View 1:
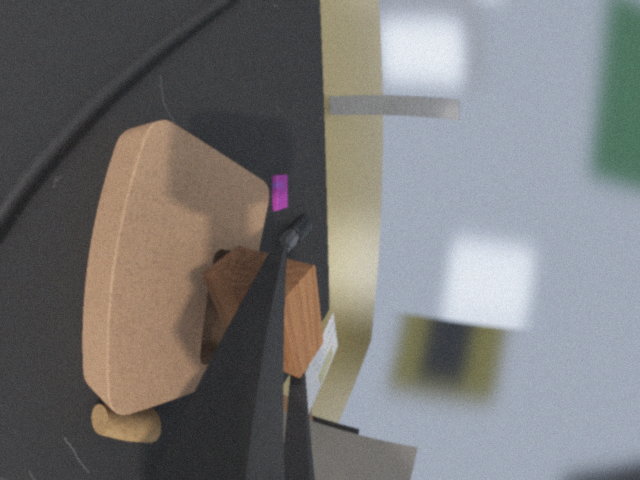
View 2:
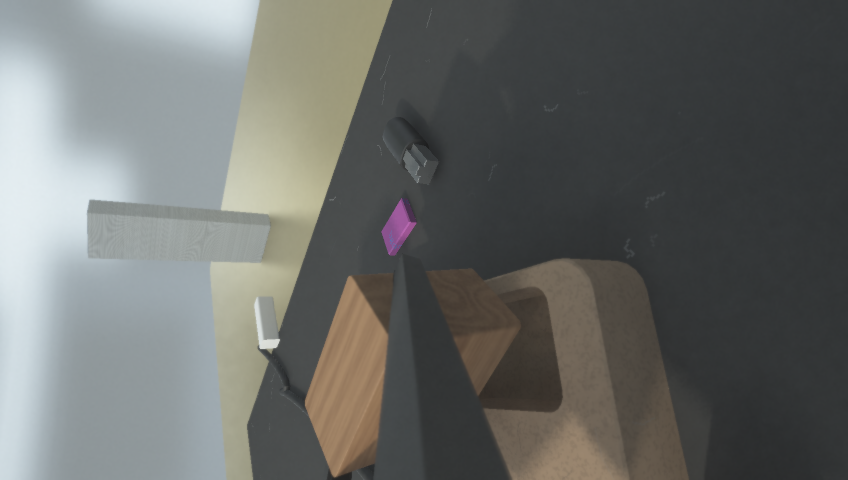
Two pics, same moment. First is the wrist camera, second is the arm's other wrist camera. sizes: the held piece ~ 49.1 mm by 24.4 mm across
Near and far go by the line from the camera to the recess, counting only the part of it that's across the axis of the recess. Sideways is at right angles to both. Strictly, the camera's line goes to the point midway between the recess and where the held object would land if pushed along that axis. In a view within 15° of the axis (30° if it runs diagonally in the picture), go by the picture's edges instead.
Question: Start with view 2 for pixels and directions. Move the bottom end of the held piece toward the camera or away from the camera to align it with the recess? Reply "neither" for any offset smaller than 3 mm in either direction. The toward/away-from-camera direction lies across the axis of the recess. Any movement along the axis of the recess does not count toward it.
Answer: Toward

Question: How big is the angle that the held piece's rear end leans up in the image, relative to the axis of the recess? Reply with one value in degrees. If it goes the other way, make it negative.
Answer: -4

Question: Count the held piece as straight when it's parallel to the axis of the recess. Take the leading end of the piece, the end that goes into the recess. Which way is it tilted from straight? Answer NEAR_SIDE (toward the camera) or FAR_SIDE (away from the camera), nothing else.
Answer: FAR_SIDE

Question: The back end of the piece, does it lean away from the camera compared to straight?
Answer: No

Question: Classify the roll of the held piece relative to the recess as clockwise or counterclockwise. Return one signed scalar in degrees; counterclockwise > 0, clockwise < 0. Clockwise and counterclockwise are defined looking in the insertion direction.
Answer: 39

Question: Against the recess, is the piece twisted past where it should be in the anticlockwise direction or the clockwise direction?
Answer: anticlockwise
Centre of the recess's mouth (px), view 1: (226,308)
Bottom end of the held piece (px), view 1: (235,299)
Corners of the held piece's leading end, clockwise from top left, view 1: (202,273), (239,244), (260,318), (233,348)
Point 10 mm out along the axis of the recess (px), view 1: (242,313)
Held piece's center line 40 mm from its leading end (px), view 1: (306,327)
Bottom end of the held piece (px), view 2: (461,354)
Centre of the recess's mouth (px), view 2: (482,352)
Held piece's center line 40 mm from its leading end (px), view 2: (341,379)
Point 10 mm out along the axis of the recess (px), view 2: (455,355)
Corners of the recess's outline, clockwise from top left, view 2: (427,312), (544,282), (566,413), (436,405)
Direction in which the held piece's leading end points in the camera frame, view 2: [0.80, 0.00, 0.60]
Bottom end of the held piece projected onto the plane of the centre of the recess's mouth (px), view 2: (472,353)
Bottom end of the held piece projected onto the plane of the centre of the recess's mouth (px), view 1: (228,297)
